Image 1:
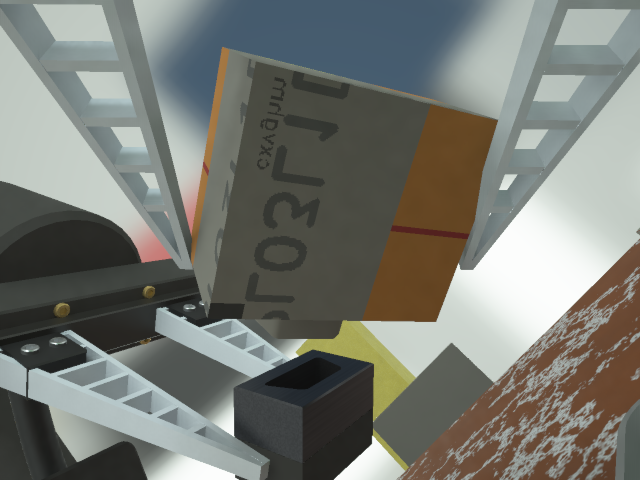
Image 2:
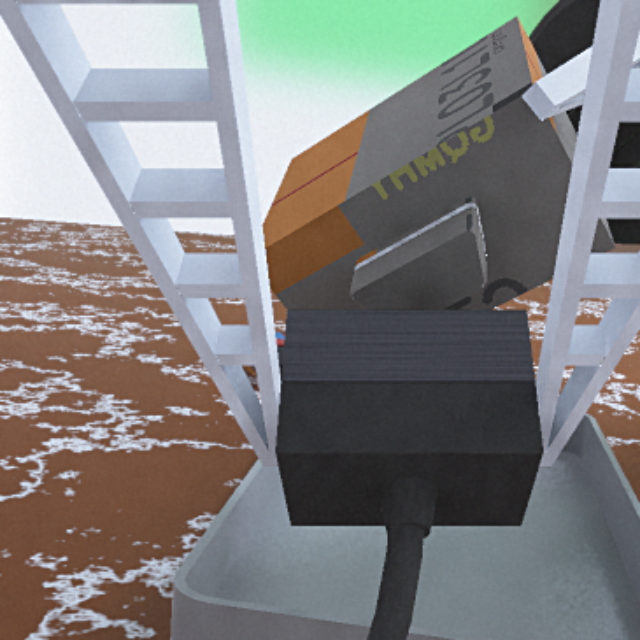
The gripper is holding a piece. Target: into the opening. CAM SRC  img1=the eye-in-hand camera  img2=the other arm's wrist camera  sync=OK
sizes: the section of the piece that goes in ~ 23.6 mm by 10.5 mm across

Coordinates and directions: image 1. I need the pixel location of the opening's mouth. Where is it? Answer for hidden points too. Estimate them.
(308, 373)
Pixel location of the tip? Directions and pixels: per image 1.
(300, 327)
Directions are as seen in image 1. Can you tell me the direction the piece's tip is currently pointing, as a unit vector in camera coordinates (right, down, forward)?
[-0.24, 0.91, 0.35]
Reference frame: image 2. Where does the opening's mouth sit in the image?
(405, 353)
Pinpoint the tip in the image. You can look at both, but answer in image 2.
(425, 286)
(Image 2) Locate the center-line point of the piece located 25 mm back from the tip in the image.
(429, 221)
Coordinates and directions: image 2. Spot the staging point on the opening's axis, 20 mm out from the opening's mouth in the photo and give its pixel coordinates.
(403, 257)
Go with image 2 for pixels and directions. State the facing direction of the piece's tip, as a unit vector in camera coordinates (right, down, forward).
[-0.07, 0.60, -0.79]
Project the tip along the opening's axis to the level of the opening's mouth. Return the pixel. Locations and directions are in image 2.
(427, 352)
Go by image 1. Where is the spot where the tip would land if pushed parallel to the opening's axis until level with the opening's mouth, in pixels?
(300, 377)
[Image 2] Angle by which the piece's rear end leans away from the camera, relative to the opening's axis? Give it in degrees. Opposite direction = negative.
20
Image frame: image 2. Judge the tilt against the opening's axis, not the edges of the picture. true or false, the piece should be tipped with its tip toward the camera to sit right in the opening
false
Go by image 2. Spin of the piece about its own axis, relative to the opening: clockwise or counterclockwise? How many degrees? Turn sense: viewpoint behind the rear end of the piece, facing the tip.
33° clockwise
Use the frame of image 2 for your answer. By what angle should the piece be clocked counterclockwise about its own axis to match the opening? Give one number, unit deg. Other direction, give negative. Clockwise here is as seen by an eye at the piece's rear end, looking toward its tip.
33
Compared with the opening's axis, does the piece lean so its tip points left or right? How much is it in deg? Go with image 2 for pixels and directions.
3° left
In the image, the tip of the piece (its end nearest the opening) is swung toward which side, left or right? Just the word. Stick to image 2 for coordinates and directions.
left
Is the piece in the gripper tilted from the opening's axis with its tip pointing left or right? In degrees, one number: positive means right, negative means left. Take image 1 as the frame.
-13
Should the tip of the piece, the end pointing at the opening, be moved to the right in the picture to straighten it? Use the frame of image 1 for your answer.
Yes
